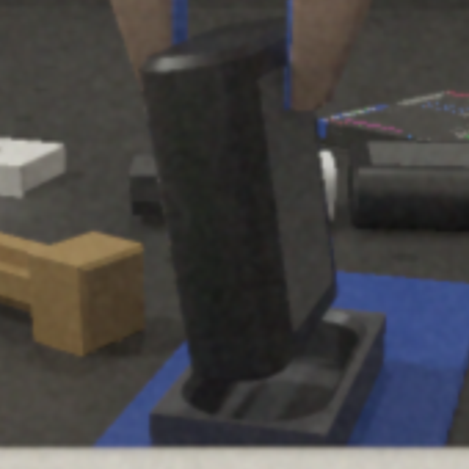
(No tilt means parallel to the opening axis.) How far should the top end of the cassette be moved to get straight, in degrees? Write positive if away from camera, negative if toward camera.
-2°
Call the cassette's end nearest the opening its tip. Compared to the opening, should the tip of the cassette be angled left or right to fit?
Left.
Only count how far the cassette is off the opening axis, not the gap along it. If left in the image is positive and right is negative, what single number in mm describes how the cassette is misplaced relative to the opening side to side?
+1.7 mm
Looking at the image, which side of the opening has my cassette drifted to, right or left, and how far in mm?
Left, 1.7 mm
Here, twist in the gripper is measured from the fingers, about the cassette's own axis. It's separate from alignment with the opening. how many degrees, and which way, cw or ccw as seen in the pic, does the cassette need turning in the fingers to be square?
2° cw
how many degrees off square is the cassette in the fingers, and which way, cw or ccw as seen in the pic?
2° ccw
